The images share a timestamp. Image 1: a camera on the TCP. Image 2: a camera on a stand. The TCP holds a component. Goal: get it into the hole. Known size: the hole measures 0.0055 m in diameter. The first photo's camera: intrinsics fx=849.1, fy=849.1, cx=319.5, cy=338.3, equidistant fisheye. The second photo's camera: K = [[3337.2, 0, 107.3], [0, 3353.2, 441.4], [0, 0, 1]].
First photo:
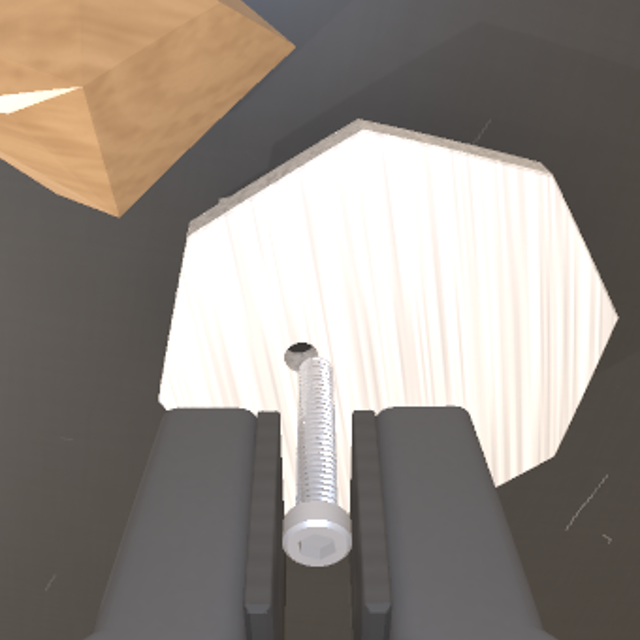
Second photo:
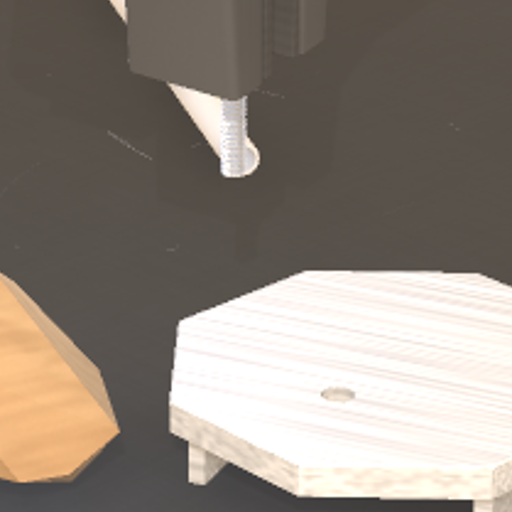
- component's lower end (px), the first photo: (315, 370)
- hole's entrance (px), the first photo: (301, 357)
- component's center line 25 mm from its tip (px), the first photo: (317, 534)
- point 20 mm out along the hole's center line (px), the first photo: (311, 433)
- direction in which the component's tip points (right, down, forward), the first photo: [-0.01, -0.56, 0.83]
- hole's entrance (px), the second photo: (338, 394)
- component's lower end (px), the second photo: (233, 172)
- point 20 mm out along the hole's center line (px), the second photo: (340, 281)
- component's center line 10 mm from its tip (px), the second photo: (233, 116)
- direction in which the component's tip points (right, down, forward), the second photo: [0.02, 0.84, 0.55]
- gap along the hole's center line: 34.2 mm
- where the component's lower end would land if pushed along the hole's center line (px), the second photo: (233, 366)
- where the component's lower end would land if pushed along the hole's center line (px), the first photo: (295, 244)
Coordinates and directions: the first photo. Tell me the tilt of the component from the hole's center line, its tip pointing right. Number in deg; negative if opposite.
5.1
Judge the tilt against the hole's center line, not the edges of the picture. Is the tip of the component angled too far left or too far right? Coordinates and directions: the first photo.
Too far right
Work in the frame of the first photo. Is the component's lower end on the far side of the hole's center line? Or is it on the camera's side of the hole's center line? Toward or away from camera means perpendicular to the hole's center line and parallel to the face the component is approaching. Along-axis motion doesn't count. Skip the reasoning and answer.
camera's side
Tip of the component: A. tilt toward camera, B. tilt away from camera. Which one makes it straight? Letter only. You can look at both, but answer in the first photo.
B
